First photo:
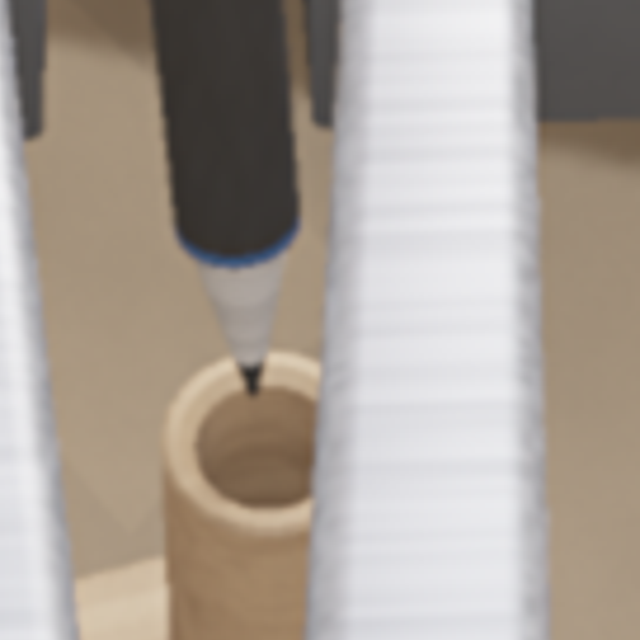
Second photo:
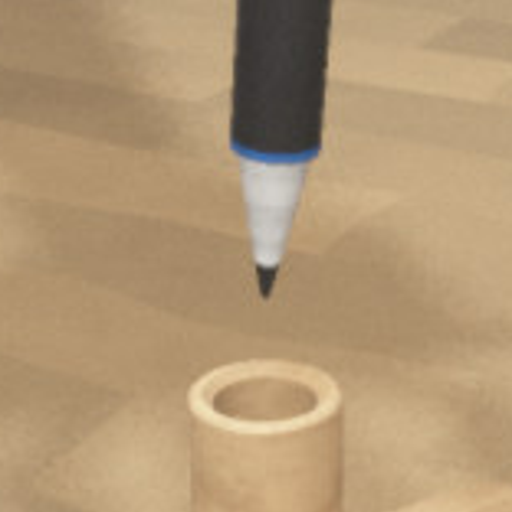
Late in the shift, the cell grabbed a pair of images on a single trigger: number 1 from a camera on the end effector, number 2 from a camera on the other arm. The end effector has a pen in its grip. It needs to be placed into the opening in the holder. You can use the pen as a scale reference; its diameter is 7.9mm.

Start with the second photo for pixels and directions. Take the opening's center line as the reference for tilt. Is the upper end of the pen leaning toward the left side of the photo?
No
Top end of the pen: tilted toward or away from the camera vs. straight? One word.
toward
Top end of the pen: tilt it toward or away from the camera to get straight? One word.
away
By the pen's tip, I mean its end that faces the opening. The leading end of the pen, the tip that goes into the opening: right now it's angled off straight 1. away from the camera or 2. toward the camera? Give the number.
1
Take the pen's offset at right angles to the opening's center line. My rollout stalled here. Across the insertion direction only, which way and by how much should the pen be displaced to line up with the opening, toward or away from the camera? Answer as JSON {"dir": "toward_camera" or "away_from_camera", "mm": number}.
{"dir": "toward_camera", "mm": 2.9}
